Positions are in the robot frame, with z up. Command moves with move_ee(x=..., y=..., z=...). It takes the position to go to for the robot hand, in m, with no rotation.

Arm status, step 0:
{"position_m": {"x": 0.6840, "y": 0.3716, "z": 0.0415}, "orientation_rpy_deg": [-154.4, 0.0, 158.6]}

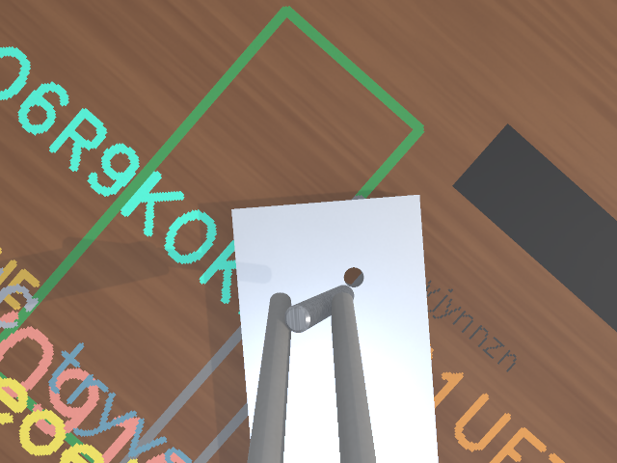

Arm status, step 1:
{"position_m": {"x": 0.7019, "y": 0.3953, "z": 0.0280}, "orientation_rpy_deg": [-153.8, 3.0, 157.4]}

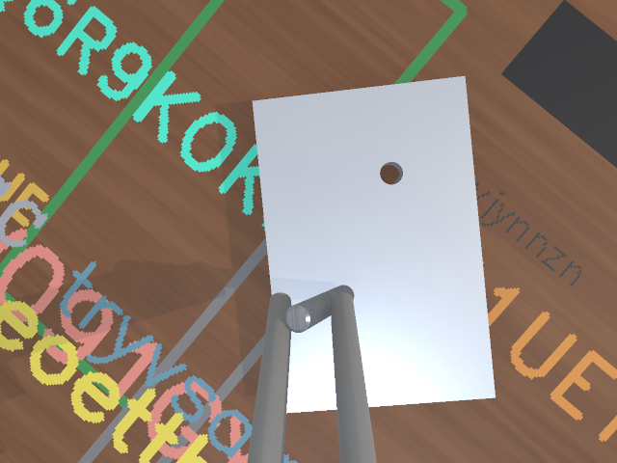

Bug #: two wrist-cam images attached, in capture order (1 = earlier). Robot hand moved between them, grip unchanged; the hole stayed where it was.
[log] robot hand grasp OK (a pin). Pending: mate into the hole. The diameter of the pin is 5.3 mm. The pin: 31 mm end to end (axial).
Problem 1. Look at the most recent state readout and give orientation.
[-153.8, 3.0, 157.4]
